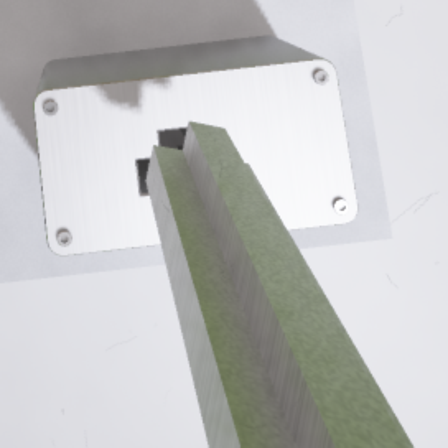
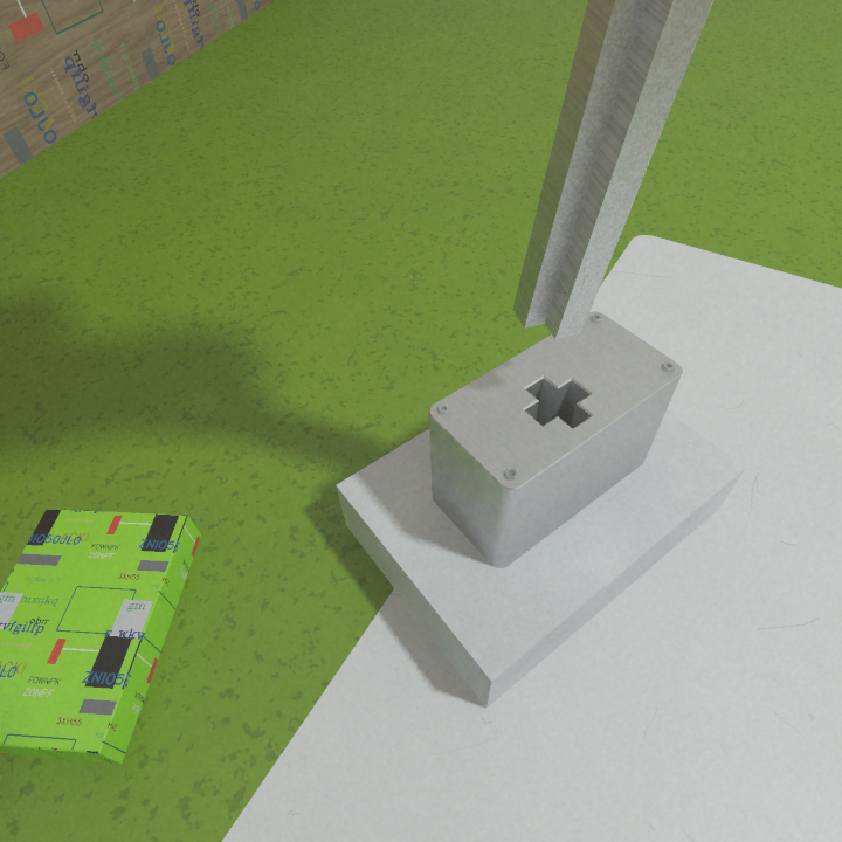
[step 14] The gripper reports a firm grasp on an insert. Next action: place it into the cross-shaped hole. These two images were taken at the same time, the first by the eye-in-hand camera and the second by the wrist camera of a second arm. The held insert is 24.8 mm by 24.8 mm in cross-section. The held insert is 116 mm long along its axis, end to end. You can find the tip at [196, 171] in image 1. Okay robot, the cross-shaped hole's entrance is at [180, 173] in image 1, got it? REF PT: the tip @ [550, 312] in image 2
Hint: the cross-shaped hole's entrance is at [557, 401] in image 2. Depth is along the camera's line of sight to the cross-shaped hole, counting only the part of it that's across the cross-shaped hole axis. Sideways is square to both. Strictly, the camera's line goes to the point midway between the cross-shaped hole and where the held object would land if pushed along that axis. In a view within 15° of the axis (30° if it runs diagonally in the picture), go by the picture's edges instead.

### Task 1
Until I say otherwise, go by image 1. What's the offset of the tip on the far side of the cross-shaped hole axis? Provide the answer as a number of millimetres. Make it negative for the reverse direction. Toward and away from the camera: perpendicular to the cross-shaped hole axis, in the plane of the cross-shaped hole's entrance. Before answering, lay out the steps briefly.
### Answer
Image 1: tip at [196, 171], cross-shaped hole at [180, 173]
Image 2: tip at [550, 312], cross-shaped hole at [557, 401]
Let g be the gap along the axis, d the offset away from image 1's camera, and s the offset to the right in image 1
s ≈ 4.4 mm
In image 1 it looks 1.3 mm out along the axis: 0.31 g + 0.95 d - 0.03 s = 1.3
In image 2 it looks 29.6 mm out along the axis: 0.68 g - 0.21 d + 0.7 s = 29.6
Solving: g = 35.9 mm, d = -10.2 mm
Answer: -10.2
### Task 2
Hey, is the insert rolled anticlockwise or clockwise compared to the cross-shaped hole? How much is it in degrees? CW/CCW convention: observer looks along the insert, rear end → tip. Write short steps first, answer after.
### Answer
Across its tip, its midline runs from [151, 162] to [242, 180]
Matched to the cross-shaped hole, that would run from [151, 176] to [242, 165]
So it's rolled about 18° clockwise
Answer: clockwise, 18 degrees
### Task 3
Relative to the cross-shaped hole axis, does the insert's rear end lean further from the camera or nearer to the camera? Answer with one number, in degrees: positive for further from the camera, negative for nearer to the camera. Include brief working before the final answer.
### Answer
If it were straight, the insert would be seen about 18° from end-on
It's seen about 26° from end-on
Its rear end leans 26 - 18 = 8° further from the camera, so its tip points nearer to the camera
Answer: 8
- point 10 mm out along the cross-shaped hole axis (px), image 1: [185, 183]
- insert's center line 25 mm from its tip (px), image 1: [217, 222]
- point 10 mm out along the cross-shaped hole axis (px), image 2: [561, 383]
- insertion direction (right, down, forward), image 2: [0.04, 0.64, 0.77]
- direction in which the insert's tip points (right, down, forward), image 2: [-0.04, 0.55, 0.83]
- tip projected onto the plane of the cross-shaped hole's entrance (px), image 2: [538, 383]
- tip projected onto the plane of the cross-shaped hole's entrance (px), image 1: [177, 134]
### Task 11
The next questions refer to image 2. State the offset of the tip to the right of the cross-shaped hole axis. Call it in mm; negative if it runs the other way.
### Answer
-8.4
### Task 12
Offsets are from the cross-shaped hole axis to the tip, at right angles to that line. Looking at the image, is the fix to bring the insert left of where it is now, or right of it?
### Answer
The fix is to bring it right.
